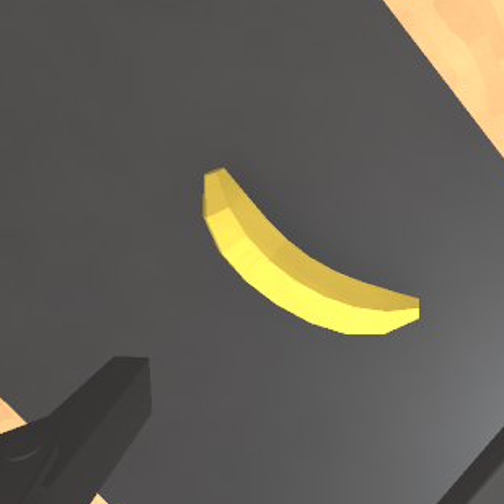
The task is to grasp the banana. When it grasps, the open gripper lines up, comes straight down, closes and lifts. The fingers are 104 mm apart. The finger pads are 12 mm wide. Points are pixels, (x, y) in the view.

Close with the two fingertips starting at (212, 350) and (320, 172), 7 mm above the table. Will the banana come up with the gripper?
Yes
